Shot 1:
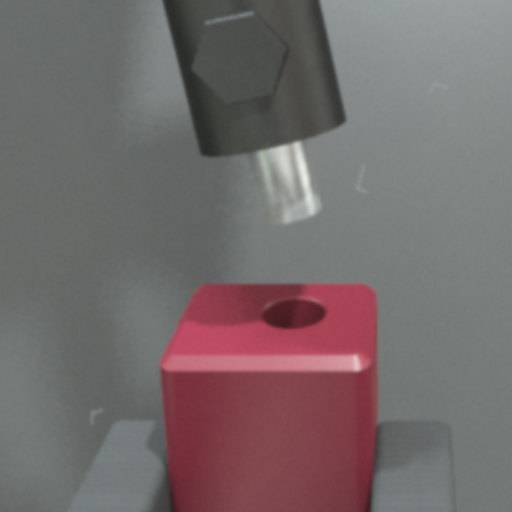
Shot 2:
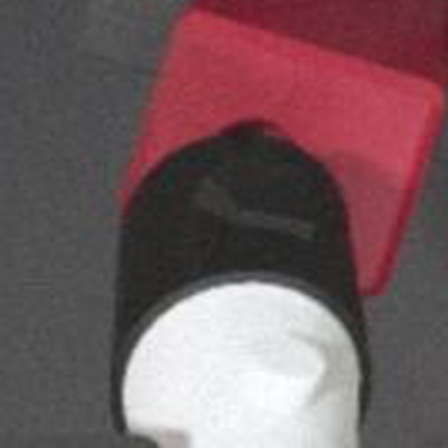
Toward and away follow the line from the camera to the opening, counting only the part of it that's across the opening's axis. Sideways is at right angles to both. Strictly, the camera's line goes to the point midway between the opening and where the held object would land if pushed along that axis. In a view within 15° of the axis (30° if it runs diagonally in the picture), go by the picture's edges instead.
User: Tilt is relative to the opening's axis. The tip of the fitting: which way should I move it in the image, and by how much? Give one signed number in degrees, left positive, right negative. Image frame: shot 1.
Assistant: 11°

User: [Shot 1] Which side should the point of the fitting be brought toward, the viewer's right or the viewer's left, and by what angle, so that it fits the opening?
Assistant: The viewer's left, 11°

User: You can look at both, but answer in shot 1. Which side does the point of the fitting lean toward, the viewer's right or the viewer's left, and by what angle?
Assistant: The viewer's right, 11°

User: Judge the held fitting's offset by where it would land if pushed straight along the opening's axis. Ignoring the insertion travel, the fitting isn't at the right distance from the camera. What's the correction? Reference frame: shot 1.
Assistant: Move it farther from the camera.

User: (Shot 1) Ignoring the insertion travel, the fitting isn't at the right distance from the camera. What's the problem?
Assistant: It's too close to the camera.

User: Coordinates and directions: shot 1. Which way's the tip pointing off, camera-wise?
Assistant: Toward the camera.
